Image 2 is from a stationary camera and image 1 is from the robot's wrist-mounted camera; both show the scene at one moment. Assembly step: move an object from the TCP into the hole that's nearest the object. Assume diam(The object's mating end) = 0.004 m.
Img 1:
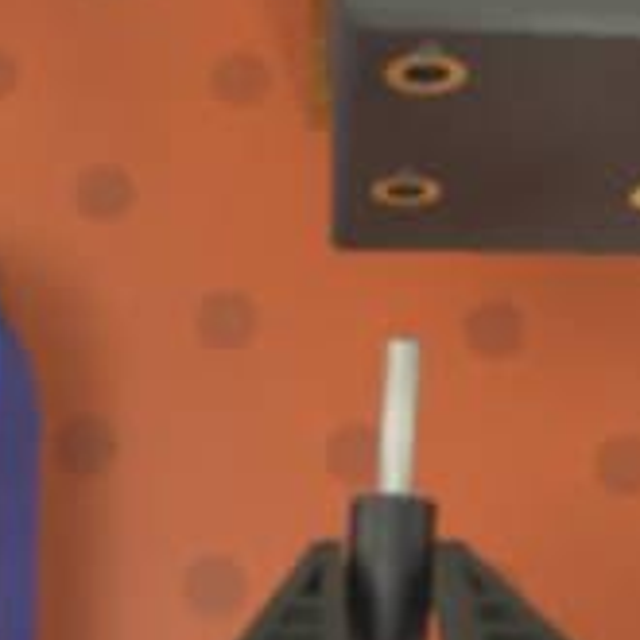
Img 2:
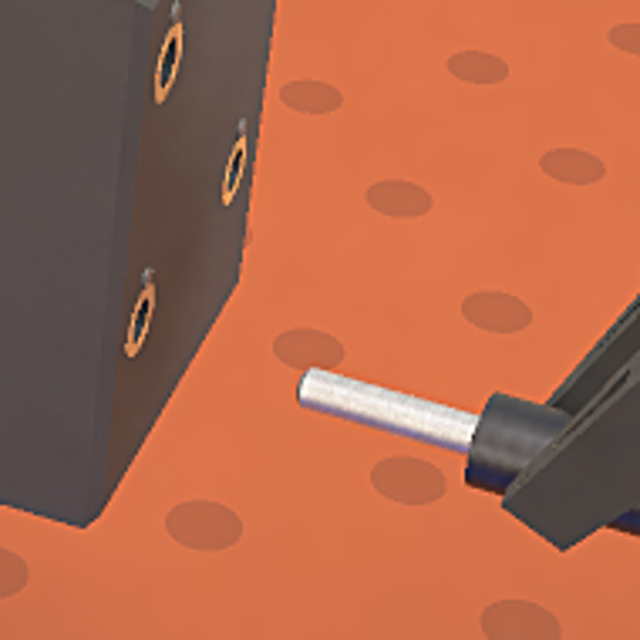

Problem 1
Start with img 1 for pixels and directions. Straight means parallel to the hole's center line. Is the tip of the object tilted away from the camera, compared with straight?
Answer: Yes
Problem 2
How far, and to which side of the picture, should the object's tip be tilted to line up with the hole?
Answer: 4° to the left
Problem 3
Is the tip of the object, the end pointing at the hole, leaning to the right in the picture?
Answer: Yes
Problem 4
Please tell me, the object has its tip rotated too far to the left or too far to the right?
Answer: Too far to the right.
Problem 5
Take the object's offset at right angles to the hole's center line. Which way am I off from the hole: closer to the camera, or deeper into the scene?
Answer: Deeper into the scene.
